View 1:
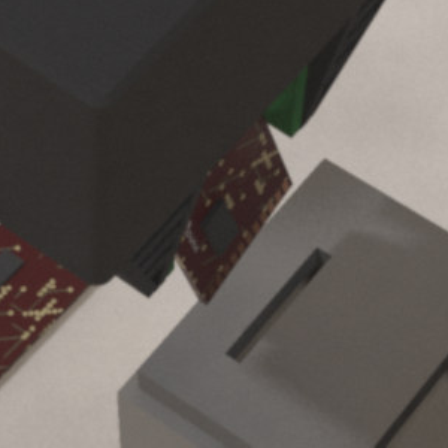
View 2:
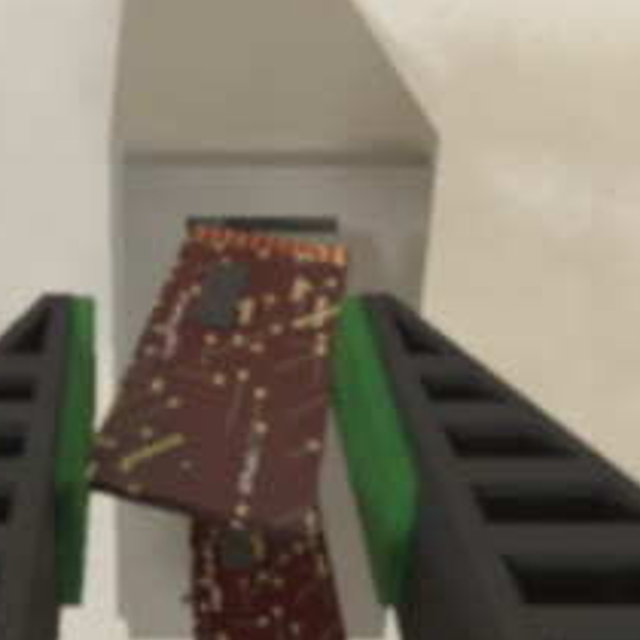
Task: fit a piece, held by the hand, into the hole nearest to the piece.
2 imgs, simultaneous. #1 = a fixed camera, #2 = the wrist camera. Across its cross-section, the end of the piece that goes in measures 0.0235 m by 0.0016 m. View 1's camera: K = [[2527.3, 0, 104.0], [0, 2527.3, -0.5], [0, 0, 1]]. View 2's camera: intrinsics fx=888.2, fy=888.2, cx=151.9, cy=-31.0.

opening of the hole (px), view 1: (279, 304)
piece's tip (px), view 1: (246, 242)
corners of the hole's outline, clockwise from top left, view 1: (316, 246), (332, 256), (240, 363), (224, 353)
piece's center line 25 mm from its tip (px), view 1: (216, 180)
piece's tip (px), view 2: (268, 240)
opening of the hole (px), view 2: (262, 224)
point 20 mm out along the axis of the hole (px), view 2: (278, 305)
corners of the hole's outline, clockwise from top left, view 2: (186, 217), (338, 217), (337, 232), (186, 232)
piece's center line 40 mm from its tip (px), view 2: (208, 445)
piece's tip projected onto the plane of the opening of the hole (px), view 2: (258, 192)
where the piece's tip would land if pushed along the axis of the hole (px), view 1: (245, 288)

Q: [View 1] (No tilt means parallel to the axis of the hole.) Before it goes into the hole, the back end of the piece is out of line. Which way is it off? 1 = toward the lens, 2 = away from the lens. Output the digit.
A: 1

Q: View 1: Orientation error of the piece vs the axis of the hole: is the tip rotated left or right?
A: right

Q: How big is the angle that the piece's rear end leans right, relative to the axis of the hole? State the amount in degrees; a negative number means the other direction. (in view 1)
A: -10

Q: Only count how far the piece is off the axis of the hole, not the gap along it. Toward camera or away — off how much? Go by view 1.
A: 2.7 mm away from the camera.

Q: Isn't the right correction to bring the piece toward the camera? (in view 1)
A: Yes

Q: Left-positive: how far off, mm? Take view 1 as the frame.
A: 5.3 mm

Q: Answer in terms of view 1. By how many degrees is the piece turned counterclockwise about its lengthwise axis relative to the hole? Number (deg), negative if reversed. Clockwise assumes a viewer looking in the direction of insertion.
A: 0

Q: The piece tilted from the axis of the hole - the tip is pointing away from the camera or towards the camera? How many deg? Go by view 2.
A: away, 5 deg
